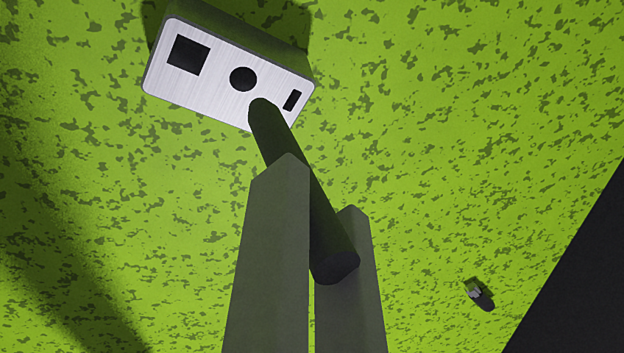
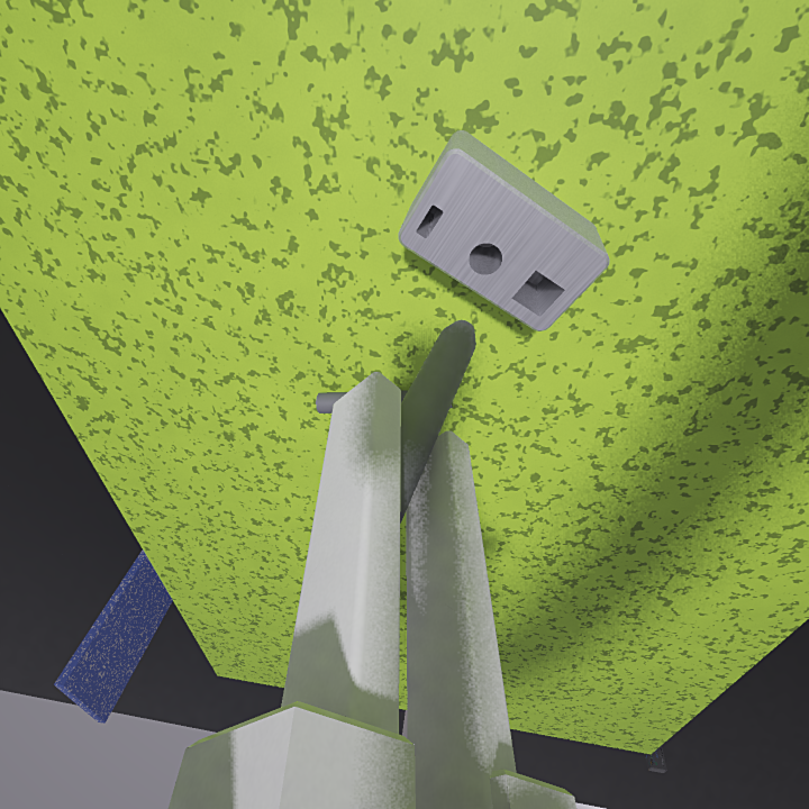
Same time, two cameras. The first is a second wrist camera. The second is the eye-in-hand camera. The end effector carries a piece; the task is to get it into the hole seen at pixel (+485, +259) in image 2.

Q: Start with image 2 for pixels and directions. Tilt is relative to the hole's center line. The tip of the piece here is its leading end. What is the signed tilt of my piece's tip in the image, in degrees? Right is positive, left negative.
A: 10.4°
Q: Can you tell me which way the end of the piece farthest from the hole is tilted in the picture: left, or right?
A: Left
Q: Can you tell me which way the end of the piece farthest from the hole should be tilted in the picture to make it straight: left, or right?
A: Right
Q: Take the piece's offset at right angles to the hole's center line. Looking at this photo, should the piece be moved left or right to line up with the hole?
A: It should be moved right.
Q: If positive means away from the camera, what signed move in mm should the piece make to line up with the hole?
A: -9 mm
